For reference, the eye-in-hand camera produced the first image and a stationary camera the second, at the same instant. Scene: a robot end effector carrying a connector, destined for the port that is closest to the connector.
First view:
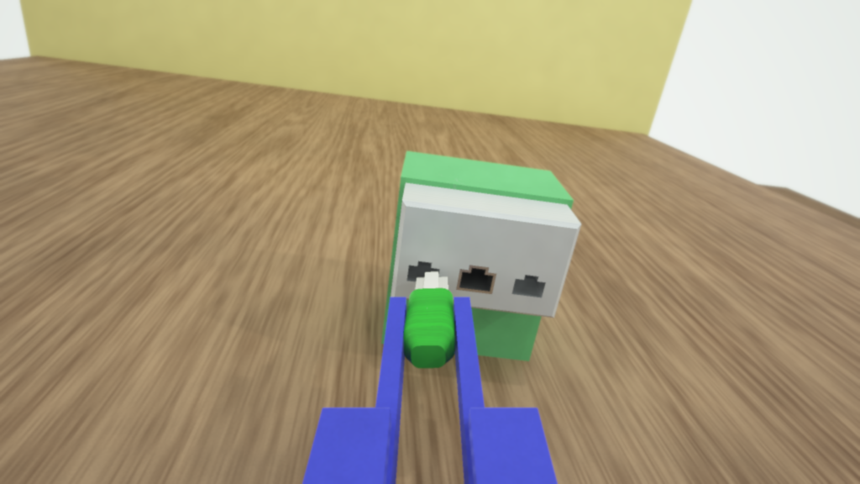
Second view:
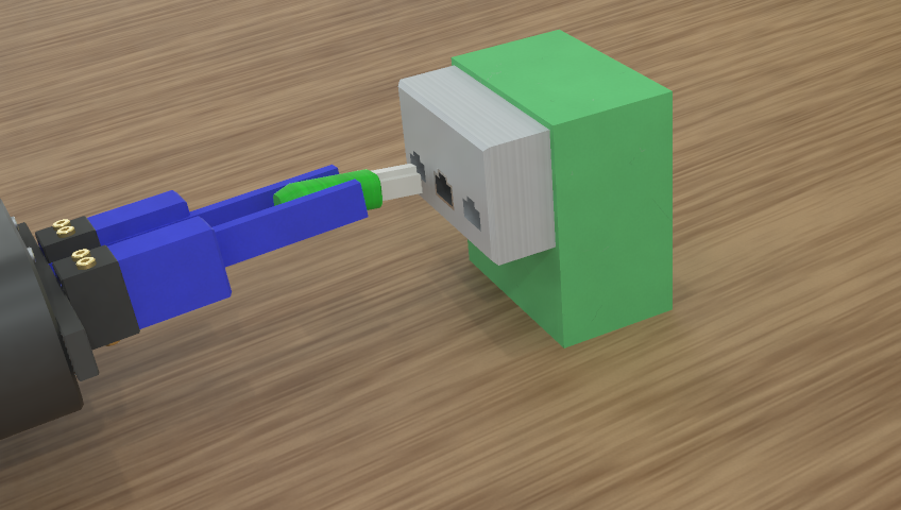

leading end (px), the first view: (432, 285)
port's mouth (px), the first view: (423, 274)
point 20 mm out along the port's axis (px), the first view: (421, 302)
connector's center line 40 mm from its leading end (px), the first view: (429, 340)
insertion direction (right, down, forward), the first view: [0.01, -0.41, 0.91]
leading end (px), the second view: (415, 180)
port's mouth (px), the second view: (417, 167)
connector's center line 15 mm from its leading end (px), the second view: (374, 188)
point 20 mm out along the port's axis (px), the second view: (364, 183)
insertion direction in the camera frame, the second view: [0.90, -0.28, 0.34]
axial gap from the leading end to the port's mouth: 3.0 mm
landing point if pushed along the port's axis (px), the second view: (423, 177)
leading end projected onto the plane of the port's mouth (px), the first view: (432, 281)
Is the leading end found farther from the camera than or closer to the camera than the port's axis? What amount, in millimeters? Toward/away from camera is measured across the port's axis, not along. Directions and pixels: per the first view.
farther, 2.7 mm
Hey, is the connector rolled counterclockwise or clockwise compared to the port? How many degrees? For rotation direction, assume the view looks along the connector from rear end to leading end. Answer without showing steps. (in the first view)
counterclockwise, 11°
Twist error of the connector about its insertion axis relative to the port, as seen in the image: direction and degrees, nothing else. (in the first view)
counterclockwise 11°
